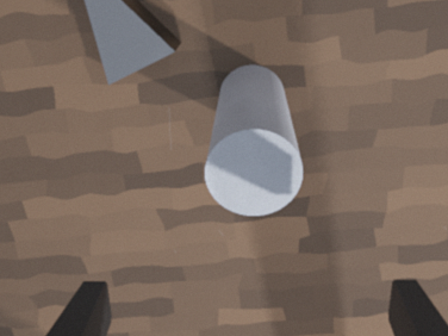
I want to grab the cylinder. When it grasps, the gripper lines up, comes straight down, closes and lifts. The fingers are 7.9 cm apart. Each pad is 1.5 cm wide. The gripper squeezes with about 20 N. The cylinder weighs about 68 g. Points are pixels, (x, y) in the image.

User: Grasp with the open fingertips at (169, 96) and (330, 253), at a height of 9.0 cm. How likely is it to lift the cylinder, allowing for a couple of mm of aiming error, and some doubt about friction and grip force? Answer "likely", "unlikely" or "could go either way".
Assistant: unlikely
